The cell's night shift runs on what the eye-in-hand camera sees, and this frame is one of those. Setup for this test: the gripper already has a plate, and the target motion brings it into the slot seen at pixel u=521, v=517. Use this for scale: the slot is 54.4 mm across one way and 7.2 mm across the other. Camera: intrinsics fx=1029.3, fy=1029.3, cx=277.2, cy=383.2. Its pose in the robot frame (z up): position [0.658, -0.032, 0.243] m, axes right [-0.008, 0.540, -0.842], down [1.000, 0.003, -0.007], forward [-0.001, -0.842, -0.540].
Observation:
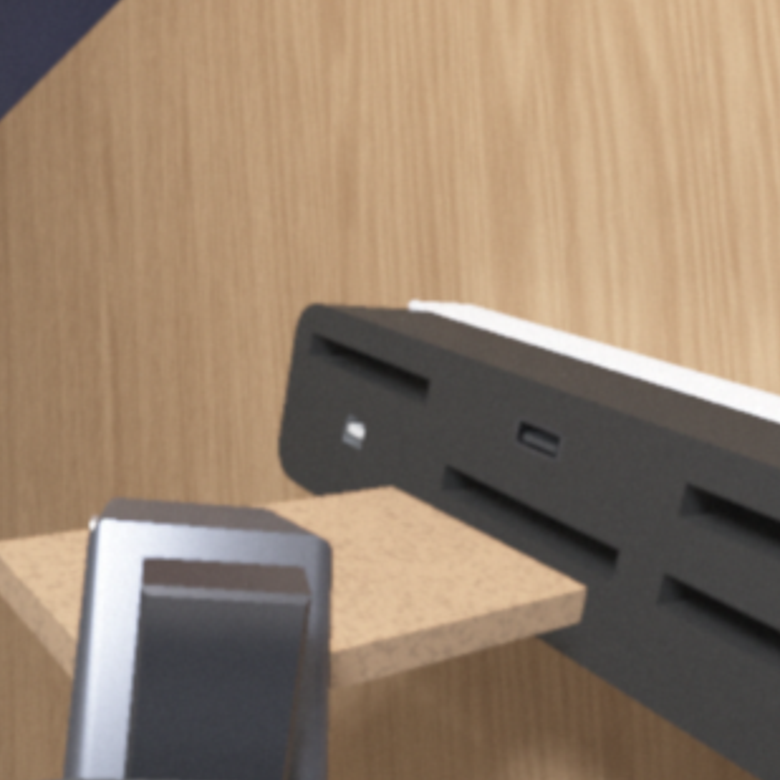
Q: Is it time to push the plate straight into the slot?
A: Not yet. Swing the plate's tail end 4° up in the image, pivoting on its tip. Shift the plate 5 mm up in the image and 11 mm farther from the camera. Then guide it straight in.
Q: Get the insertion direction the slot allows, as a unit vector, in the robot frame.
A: [0.00, 0.00, -1.00]
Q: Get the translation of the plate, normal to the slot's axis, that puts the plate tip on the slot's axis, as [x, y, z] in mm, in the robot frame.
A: [-3.2, -12.0, 0.0]
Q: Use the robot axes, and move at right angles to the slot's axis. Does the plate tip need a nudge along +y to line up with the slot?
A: no
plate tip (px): [477, 547]
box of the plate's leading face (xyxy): [388, 487, 587, 621]
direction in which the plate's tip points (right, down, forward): [0.82, -0.05, 0.58]
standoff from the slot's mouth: 25 mm
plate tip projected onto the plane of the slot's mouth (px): [562, 538]
